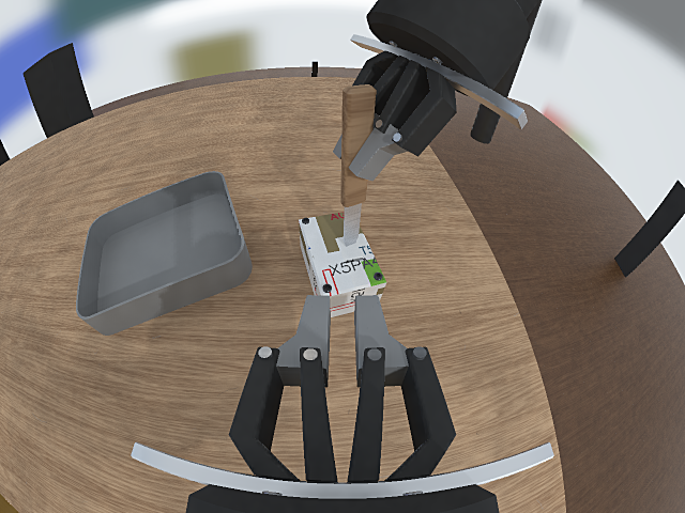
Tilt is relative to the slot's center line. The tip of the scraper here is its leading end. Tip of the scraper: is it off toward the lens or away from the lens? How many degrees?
Away from the lens, 2°
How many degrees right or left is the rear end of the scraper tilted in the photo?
3° left.
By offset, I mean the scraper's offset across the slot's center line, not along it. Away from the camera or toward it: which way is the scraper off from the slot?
away
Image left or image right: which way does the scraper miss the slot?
Image left
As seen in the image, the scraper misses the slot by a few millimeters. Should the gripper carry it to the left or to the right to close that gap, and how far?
To the right, 5.0 mm
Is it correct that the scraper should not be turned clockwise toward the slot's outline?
No
